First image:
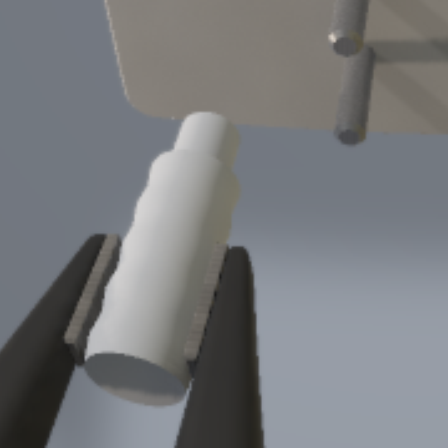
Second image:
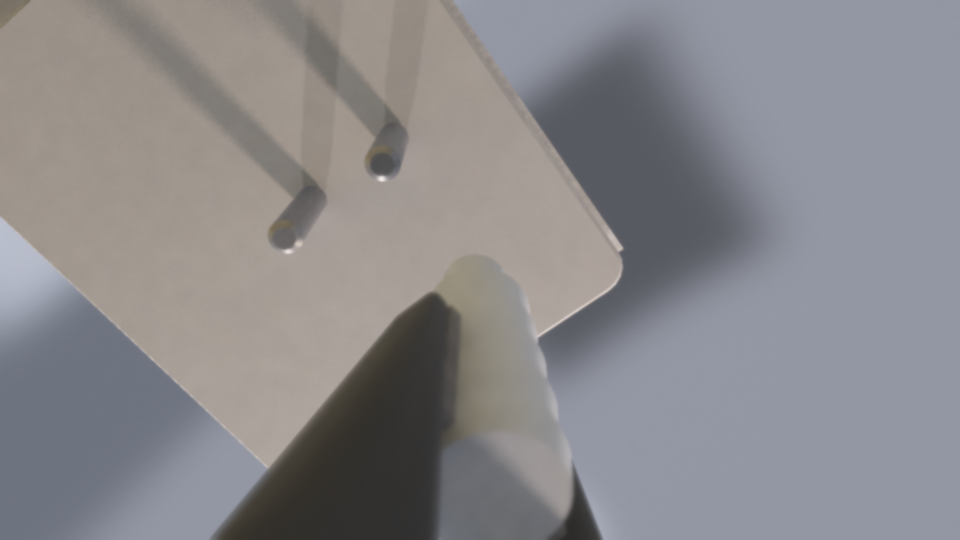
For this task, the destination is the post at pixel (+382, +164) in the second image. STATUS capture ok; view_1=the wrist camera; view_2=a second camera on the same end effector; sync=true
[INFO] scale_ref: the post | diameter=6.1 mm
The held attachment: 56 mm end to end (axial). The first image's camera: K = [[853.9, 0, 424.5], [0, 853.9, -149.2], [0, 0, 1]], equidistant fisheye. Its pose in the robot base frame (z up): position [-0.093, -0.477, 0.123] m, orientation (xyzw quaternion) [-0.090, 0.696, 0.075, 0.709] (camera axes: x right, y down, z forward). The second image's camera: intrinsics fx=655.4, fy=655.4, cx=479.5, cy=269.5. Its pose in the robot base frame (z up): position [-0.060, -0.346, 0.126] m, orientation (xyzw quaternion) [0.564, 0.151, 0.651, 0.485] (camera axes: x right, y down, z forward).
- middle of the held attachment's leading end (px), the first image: (211, 133)
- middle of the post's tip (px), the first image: (349, 137)
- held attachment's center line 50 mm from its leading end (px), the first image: (143, 350)
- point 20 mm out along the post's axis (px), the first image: (338, 216)
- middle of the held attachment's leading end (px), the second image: (474, 283)
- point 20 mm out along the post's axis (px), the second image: (368, 195)
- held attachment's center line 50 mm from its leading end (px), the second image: (492, 460)
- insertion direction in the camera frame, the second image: [-0.05, -0.36, 0.93]
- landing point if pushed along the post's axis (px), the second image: (474, 280)
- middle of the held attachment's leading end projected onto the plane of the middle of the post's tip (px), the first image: (212, 128)

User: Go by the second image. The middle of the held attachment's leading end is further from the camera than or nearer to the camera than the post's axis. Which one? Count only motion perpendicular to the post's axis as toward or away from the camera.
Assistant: further

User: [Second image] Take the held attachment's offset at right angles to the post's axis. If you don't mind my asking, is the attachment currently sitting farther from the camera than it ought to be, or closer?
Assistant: farther

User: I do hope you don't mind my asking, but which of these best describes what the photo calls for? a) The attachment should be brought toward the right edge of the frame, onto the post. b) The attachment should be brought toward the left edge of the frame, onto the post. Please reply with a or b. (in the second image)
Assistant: b

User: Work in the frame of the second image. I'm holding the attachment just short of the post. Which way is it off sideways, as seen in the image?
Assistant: Right.
